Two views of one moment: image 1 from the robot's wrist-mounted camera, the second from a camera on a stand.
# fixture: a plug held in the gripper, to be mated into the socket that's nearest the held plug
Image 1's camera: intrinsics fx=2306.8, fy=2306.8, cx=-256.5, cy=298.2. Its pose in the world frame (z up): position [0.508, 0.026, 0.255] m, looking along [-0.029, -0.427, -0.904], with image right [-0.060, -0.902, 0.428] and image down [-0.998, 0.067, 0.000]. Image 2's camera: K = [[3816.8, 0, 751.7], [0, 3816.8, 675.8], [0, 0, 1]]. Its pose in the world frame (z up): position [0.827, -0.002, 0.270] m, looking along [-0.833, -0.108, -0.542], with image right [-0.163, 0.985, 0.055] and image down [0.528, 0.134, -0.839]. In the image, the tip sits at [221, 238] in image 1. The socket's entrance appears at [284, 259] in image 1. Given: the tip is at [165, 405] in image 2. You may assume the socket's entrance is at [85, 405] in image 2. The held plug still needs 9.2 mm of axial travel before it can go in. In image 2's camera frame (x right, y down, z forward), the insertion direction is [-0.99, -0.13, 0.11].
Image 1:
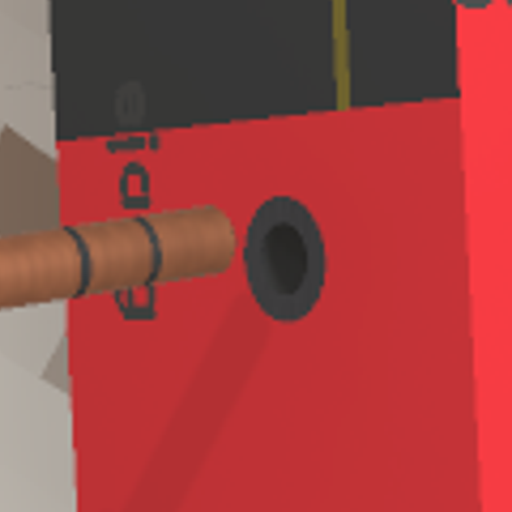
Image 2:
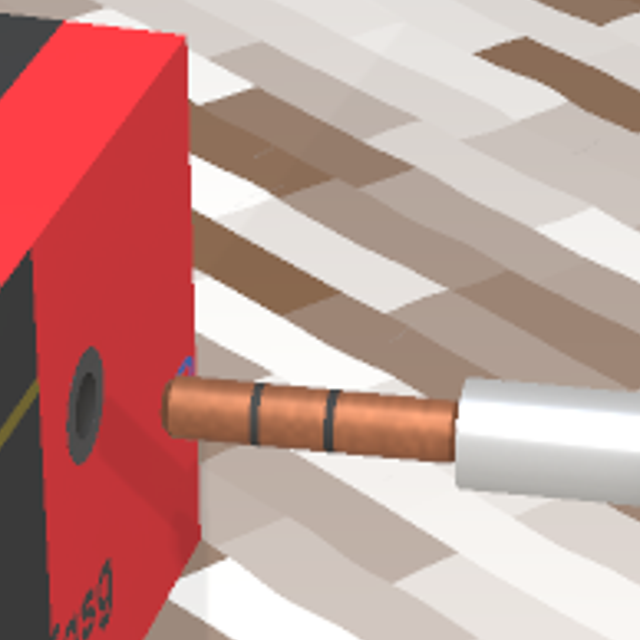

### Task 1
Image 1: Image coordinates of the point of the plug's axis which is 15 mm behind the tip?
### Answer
[84, 260]

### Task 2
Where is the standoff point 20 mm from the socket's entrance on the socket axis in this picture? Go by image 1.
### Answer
[107, 272]

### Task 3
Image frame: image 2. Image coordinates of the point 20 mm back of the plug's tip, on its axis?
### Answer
[363, 424]

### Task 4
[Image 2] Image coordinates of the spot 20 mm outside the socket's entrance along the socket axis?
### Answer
[277, 431]

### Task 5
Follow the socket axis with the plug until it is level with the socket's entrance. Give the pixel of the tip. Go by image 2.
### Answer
[76, 394]

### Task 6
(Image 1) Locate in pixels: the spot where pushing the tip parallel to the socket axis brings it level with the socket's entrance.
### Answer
[300, 233]

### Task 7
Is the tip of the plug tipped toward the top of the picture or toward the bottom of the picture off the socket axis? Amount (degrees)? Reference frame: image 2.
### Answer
down, 2 deg

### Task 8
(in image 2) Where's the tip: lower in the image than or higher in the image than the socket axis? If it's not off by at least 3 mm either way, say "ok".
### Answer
ok

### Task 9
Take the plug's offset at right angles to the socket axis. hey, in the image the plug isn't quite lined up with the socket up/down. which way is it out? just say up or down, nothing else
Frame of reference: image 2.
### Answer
up

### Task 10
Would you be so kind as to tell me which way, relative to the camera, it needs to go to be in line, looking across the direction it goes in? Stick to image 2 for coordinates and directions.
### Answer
Away from the camera

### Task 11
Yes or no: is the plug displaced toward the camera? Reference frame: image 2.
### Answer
Yes

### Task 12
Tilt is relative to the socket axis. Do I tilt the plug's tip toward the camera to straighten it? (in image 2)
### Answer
No.

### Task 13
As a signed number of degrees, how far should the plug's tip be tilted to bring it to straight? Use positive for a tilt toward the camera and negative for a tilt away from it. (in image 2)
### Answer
-4°

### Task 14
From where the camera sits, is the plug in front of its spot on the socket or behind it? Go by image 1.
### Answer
in front
